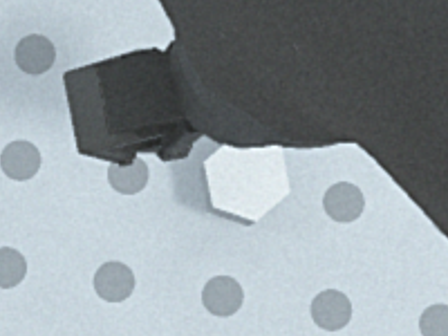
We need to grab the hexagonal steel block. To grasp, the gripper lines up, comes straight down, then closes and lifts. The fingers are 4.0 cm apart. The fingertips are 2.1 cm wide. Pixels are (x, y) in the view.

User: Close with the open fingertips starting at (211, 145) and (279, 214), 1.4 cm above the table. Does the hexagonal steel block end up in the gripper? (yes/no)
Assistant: yes
